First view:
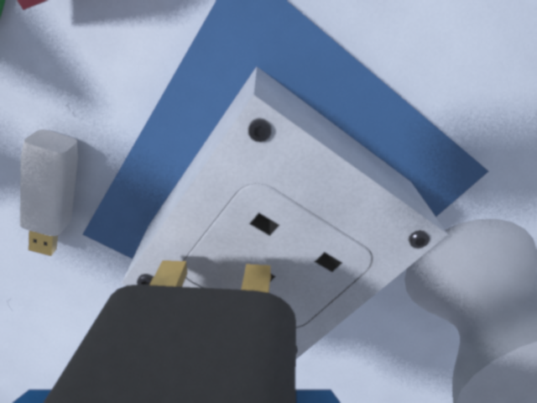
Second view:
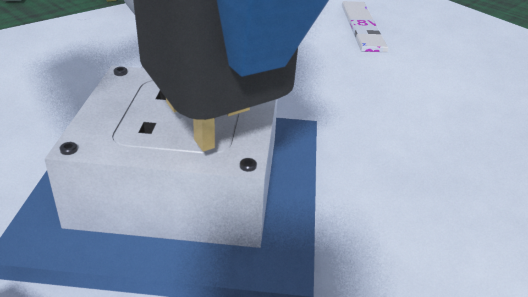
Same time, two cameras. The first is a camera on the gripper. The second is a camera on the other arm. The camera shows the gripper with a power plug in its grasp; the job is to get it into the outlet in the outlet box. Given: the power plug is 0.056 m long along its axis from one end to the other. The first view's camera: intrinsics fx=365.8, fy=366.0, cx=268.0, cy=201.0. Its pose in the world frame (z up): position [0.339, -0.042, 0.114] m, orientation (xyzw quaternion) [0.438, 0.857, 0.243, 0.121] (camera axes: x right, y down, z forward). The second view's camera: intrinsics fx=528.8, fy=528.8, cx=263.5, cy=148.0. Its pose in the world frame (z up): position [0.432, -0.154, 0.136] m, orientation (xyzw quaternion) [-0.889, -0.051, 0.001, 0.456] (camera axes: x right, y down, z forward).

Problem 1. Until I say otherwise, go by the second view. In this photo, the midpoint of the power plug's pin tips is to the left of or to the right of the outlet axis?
Right
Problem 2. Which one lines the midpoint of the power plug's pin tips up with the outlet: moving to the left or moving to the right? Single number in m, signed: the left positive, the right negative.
0.0112
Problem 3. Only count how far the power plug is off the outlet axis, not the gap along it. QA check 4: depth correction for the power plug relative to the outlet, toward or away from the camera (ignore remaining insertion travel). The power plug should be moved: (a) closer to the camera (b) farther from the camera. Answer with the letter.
b
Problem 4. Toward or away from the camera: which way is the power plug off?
Toward the camera
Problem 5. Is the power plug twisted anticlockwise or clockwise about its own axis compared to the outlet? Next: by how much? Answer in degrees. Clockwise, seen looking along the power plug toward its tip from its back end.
Anticlockwise, 36.0 degrees
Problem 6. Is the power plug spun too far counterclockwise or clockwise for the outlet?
Counterclockwise
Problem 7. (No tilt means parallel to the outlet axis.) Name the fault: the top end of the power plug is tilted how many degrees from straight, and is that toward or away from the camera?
4.8 degrees toward the camera
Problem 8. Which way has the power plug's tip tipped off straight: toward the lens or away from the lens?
Away from the lens, by 4.8°.
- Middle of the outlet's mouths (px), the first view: [276, 265]
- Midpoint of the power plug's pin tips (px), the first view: [219, 294]
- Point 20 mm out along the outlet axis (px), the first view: [278, 323]
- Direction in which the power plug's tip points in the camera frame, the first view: [0.07, -0.49, 0.87]
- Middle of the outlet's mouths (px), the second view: [182, 113]
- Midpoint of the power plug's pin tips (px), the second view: [216, 117]
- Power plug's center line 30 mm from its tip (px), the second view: [215, 35]
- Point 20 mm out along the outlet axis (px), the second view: [179, 61]
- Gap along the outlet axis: 0.0058 m
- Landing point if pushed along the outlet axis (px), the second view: [216, 131]
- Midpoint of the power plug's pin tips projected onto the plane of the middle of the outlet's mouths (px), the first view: [221, 279]
